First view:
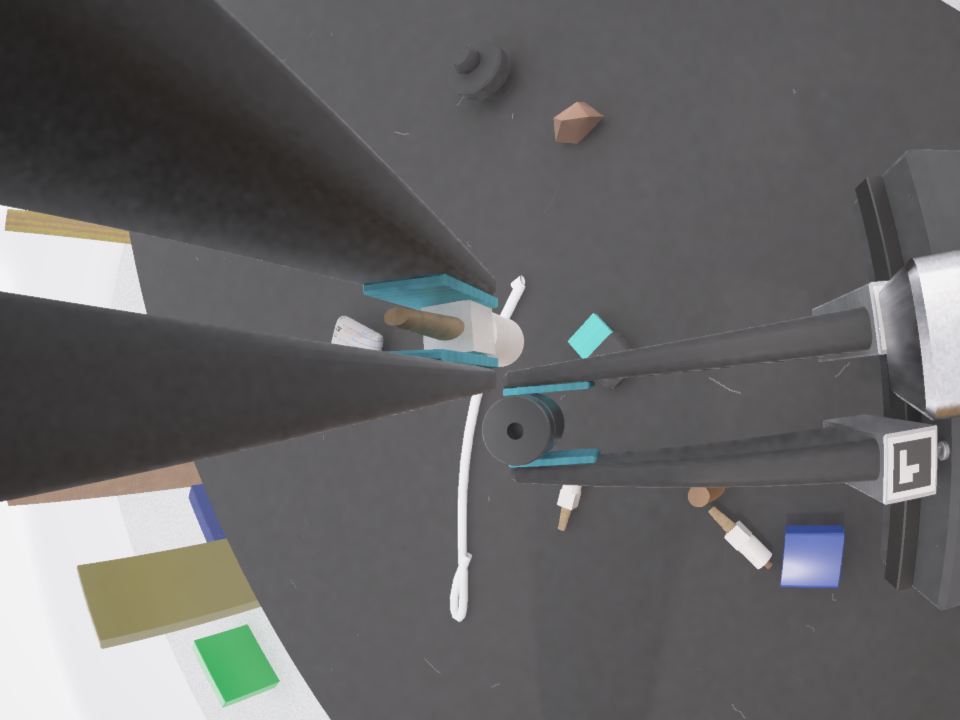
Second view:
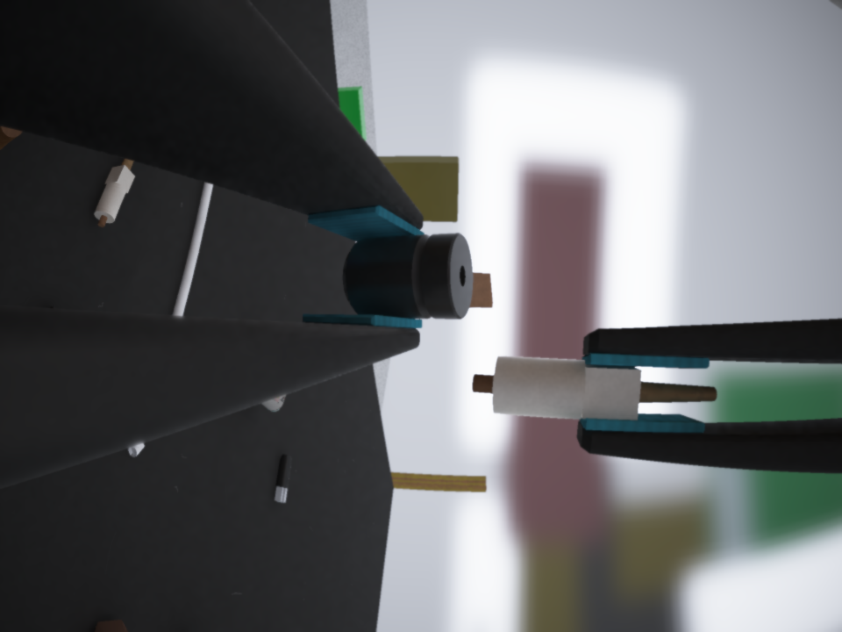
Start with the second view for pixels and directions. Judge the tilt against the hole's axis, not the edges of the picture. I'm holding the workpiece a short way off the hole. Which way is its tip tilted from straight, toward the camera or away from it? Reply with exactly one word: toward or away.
toward
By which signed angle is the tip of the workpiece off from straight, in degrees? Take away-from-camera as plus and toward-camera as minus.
-4°
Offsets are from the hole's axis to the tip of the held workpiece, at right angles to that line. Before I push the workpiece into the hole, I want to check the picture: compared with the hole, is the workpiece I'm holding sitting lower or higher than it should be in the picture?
lower
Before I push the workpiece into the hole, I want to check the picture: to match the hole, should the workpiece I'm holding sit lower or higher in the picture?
higher
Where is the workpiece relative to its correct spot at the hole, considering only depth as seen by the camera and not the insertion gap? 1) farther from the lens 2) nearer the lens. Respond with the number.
2
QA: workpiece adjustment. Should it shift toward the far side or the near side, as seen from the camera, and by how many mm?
Far side, 0.9 mm
